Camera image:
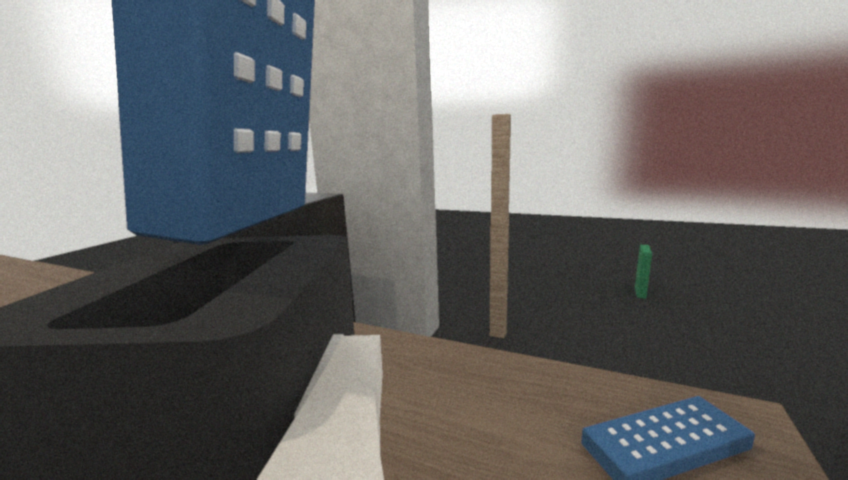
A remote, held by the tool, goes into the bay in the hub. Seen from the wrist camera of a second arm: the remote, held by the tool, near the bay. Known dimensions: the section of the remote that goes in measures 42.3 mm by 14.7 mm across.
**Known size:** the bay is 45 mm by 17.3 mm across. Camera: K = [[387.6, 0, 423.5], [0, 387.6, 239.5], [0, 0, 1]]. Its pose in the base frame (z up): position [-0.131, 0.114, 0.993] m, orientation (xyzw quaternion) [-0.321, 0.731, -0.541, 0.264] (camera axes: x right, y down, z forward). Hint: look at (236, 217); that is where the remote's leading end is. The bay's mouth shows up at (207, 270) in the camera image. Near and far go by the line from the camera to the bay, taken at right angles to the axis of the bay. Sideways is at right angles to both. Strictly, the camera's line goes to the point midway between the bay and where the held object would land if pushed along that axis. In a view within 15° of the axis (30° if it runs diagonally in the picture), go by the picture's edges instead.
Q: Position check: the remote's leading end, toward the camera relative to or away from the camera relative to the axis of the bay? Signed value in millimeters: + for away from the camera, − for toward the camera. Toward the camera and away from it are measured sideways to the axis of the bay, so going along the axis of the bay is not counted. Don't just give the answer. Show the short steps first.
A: Tip at (236, 217), bay at (207, 270)
Gap along the axis ≈ 6.5 mm
Pushed straight in, it lands at (240, 246)
Its miss has a component of 19.1 px away from the camera
Scale that way ≈ 1.13 px/mm
Offset = 19.1 / 1.13 = 16.9 mm
Answer: +16.9
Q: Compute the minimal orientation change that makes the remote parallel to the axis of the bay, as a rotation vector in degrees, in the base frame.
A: [-6, 7, 0]
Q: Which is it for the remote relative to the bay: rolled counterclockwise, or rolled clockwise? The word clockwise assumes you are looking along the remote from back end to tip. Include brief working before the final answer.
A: Across its tip, its midline runs from (208, 213) to (264, 221)
Matched to the bay, that would run from (206, 213) to (265, 221)
So it's rolled about 6° clockwise
Answer: Clockwise
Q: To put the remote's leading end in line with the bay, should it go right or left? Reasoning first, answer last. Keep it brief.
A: Tip at (236, 217), bay at (207, 270)
Gap along the axis ≈ 6.5 mm
Pushed straight in, it lands at (240, 246)
Its miss has a component of 35.9 px right
Scale that way ≈ 5.71 px/mm
Offset = 35.9 / 5.71 = 6.3 mm
Answer: Left
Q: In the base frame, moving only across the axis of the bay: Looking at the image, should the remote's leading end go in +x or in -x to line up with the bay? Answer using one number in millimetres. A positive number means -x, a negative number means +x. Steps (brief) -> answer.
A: Move right ≈ -6.3 mm, along [-0.22, -0.98, -0.03]
Move away from the camera ≈ -16.8 mm, along [0.98, -0.22, -0.04]
x: -6.3 × -0.22 + -16.8 × 0.98 = -15.1 mm
Answer: +15.1
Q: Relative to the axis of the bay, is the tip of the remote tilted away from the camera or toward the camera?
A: Away
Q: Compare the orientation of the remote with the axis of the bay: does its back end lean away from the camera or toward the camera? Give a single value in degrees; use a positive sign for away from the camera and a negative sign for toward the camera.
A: -6
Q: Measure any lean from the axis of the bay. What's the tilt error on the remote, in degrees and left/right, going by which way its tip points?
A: 7° left
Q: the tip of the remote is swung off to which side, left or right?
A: left
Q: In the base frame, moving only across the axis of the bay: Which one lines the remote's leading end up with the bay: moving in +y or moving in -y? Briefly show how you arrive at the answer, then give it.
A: Move right ≈ -6.3 mm, along [-0.22, -0.98, -0.03]
Move away from the camera ≈ -16.8 mm, along [0.98, -0.22, -0.04]
y: -6.3 × -0.98 + -16.8 × -0.22 = 9.9 mm
Answer: +y
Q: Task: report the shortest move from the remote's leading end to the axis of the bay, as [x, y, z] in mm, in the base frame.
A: [-15.1, 9.8, 0.9]
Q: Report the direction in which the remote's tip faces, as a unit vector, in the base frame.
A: [0.09, 0.14, -0.99]
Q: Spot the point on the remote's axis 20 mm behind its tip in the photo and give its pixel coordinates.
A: (236, 121)
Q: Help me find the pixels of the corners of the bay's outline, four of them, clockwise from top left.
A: (29, 330), (223, 242), (298, 240), (174, 326)
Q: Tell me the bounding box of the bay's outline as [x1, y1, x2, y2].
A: [29, 240, 298, 330]
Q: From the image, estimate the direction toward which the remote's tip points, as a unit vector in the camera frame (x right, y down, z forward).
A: [-0.12, 0.96, 0.25]
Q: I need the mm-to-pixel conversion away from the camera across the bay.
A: 1.4
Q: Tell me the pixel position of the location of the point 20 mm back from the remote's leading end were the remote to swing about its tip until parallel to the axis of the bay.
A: (222, 120)
